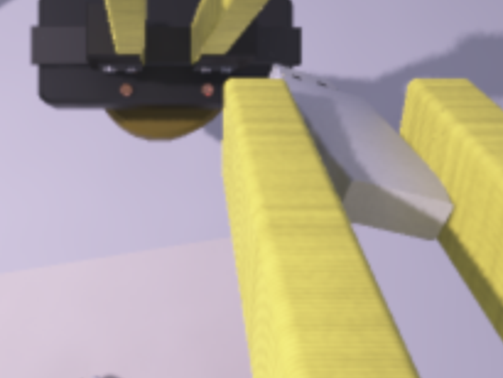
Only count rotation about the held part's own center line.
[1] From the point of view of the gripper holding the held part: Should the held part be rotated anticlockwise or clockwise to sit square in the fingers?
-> Anticlockwise
